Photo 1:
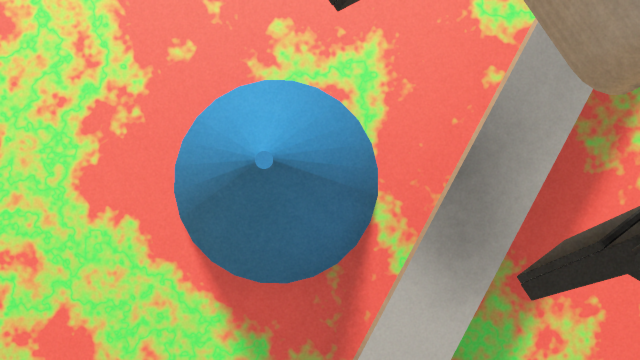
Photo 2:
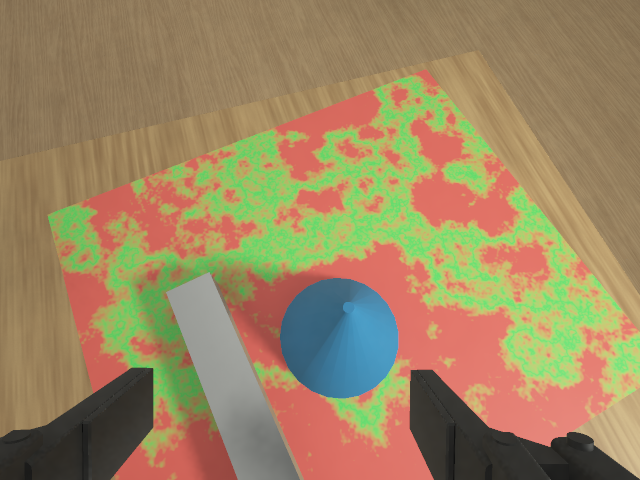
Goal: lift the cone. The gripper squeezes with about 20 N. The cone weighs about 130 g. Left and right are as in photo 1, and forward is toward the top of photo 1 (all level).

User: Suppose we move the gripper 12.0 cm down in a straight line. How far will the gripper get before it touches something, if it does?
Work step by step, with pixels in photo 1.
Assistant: Path of the gripper's tip: [451, 126] to [411, 171]
Height above the table: 13.9 cm to 1.9 cm
After 11.2 cm, a finger hits the solid steel bar at [495, 253].
Answer: About 11.2 cm
